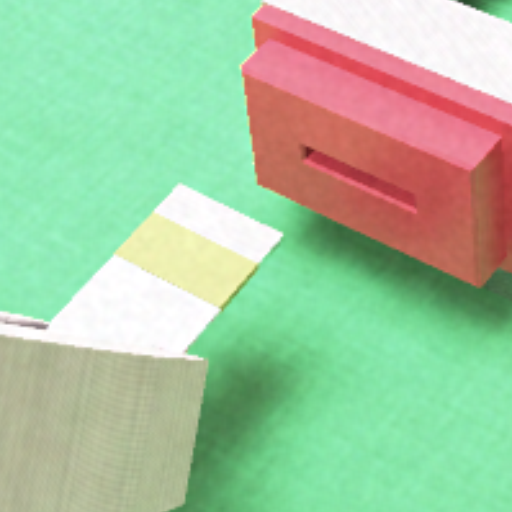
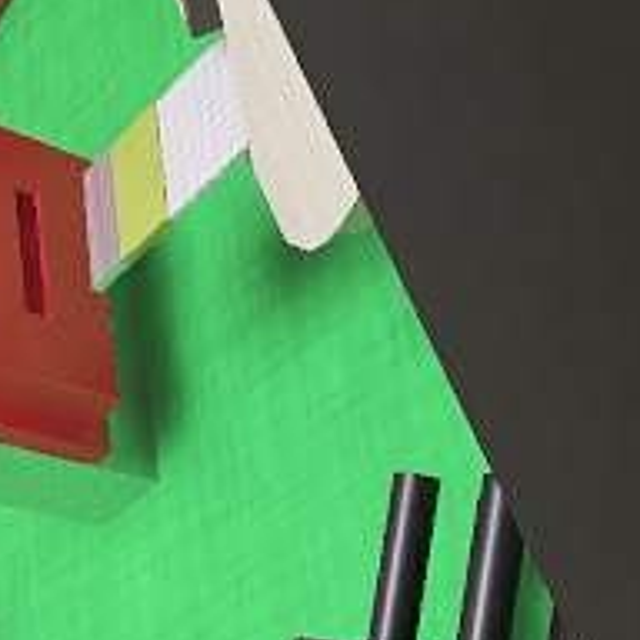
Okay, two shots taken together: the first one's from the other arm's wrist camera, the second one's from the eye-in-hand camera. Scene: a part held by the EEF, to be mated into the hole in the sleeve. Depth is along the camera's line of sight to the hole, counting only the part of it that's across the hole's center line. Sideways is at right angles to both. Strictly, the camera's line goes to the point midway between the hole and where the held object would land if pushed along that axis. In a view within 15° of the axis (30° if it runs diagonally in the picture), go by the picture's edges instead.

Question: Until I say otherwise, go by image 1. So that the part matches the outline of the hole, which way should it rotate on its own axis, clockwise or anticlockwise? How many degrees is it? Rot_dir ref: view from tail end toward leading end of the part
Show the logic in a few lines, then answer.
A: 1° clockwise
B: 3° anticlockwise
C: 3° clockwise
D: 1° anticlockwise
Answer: Across its leading end, its midline runs from (180, 187) to (283, 237)
Matched to the hole, that would run from (180, 189) to (283, 234)
So it's rolled about 3° clockwise
So: B

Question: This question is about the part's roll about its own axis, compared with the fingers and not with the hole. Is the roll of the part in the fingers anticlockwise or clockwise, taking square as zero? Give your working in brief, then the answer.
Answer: Across its leading end, its midline runs from (180, 187) to (283, 237)
Square in the fingers, that would run from (186, 205) to (278, 218)
So it's rolled about 23° clockwise
So: Clockwise
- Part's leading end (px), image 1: (231, 211)
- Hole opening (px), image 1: (357, 178)
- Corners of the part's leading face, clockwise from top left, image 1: (179, 183), (283, 234), (283, 240), (180, 190)
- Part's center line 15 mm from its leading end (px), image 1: (132, 321)
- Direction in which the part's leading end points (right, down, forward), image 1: [0.52, -0.52, 0.68]
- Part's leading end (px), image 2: (91, 232)
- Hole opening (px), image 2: (32, 250)
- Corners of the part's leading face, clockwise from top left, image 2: (83, 175), (91, 179), (101, 292), (92, 289)
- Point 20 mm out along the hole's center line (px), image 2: (165, 117)
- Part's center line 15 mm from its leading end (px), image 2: (204, 121)
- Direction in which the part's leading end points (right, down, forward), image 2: [-0.63, 0.46, 0.62]
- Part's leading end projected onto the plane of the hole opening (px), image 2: (18, 304)
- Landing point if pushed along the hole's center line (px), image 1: (302, 139)
